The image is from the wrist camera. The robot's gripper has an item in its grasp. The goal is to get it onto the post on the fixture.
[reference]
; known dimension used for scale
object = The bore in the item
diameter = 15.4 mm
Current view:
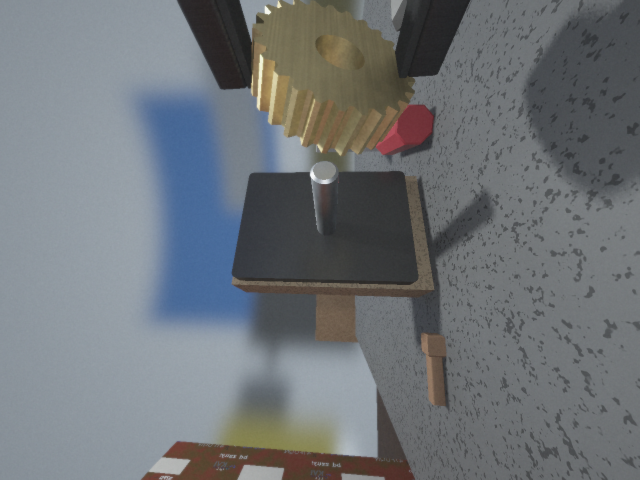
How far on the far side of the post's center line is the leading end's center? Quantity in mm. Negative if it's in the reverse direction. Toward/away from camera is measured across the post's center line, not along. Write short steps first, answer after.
Leading end at (324, 98), post at (324, 170)
Gap along the axis ≈ 33.2 mm
Pushed straight on, it lands at (326, 163)
Its miss has a component of 6.4 px to the far side
Scale that way ≈ 1.69 px/mm
Offset = 6.4 / 1.69 = 3.8 mm
Answer: 3.8
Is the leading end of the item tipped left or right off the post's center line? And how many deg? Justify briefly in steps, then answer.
Leading end at (324, 98)
10 mm back along its center line: (334, 68)
If it were straight, that would be at (324, 67)
The difference has a component of 10.8 px right
At about 3.26 px/mm, that's 10.8 / 3.26 = 3.3 mm
Its back end leans asin(3.3 / 10) = 19° that way, so its leading end points left
Answer: 19° left
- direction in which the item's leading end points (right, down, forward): [-0.27, 0.39, 0.88]
